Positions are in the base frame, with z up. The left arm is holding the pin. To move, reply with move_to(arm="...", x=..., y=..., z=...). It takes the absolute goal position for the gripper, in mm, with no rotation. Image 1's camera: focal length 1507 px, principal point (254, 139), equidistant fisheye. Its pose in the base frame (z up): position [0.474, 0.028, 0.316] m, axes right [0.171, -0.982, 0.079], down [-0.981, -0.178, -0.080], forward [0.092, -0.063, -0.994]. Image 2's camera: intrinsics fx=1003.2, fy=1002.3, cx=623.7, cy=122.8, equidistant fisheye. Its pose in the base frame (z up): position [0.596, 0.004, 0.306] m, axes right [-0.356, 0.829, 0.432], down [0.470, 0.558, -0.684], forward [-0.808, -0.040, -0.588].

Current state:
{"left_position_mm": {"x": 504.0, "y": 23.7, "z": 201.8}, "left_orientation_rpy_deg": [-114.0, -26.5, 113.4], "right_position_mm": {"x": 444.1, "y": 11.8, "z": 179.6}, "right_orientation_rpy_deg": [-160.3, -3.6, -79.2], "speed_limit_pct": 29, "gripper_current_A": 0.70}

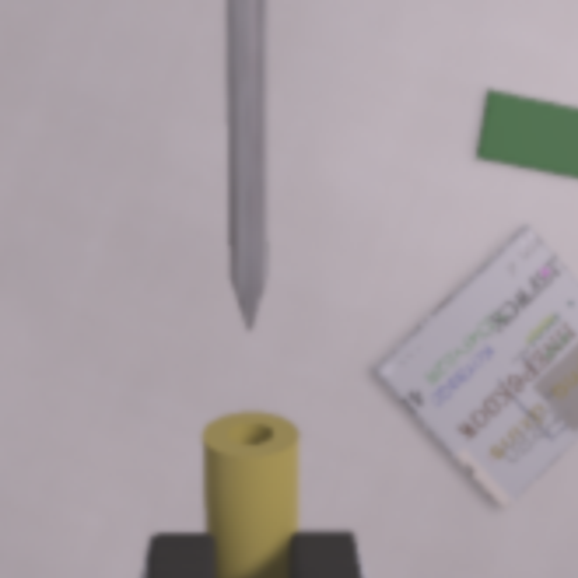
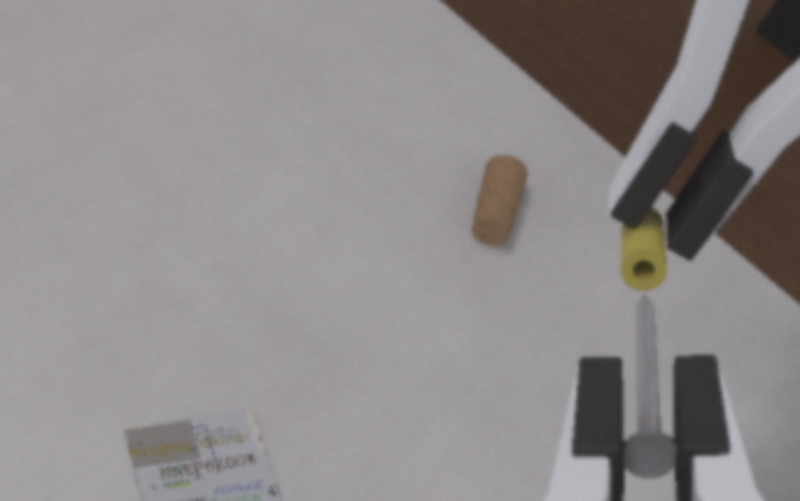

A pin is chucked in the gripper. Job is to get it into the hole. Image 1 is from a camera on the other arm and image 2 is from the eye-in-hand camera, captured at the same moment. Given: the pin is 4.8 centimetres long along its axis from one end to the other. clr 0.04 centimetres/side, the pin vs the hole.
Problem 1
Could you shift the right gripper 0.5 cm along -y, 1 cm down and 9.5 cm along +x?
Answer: move_to(arm="right", x=539.1, y=6.8, z=169.6)
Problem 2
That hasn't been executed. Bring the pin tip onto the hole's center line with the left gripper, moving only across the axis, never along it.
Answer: move_to(arm="left", x=504.0, y=23.7, z=201.8)
